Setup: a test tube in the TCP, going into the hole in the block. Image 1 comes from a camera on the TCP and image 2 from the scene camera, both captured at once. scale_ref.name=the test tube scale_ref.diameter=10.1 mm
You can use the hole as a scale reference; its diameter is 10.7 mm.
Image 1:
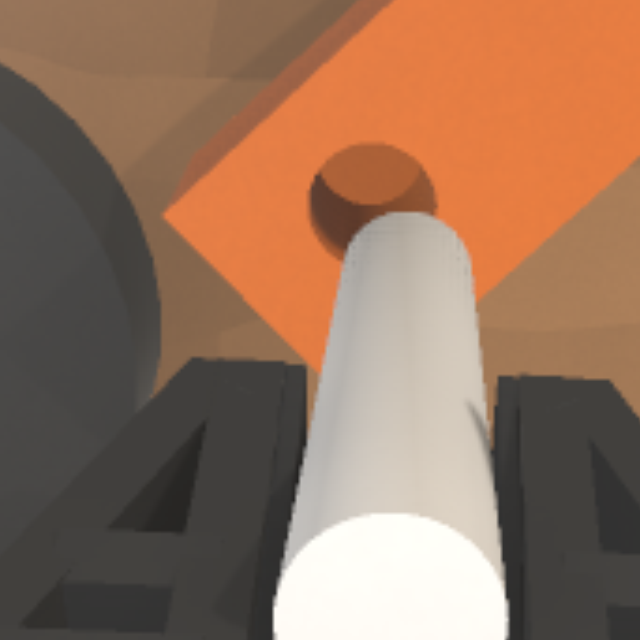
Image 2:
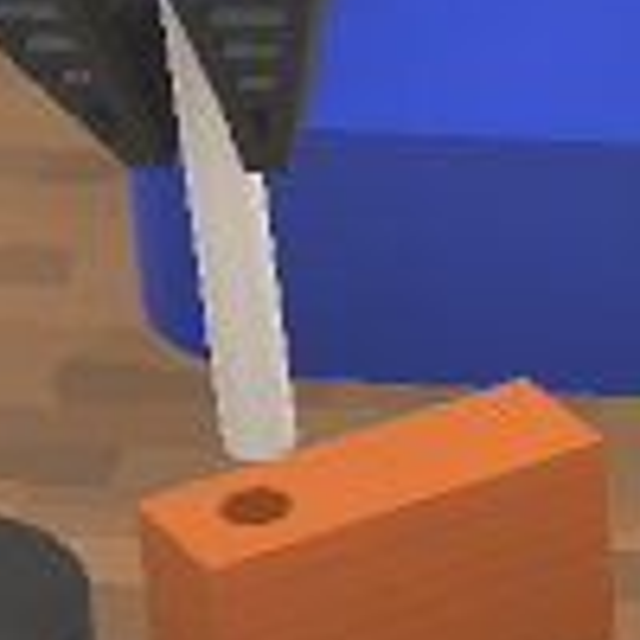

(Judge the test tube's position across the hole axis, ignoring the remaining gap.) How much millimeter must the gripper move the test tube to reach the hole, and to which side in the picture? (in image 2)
1 mm to the left

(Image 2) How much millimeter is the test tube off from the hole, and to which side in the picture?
1 mm to the right

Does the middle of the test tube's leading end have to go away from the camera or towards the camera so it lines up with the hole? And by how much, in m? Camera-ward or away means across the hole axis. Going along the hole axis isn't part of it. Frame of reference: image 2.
0.004 m away

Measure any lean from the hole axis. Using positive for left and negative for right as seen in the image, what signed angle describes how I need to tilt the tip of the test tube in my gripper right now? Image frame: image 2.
2°

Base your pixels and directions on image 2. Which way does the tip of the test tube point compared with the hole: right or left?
Right
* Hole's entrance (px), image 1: (372, 207)
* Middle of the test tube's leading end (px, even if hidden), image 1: (407, 272)
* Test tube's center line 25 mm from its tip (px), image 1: (403, 352)
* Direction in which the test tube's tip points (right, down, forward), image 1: [-0.07, -0.34, 0.94]
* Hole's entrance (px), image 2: (255, 506)
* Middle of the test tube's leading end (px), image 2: (260, 445)
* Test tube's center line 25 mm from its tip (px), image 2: (239, 285)
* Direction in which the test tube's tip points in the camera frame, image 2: [0.05, 0.89, 0.46]
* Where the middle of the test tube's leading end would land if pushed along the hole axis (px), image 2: (267, 518)
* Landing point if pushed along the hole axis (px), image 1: (403, 244)

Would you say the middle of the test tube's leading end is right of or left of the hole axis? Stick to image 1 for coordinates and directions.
Right

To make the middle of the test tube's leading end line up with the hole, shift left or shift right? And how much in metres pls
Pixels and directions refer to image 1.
0.002 m left
